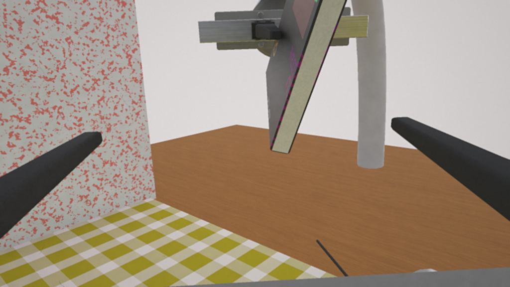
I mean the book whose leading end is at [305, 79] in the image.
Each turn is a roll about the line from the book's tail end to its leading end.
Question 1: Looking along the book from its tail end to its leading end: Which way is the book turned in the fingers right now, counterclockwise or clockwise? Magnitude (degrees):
16° counterclockwise
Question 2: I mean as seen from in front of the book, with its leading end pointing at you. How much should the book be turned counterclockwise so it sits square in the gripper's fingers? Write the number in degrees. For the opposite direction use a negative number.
16
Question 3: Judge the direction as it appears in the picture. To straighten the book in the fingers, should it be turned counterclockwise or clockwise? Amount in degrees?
16° counterclockwise
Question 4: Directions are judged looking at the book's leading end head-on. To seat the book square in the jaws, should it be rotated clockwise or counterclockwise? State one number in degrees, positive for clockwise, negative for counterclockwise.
-16
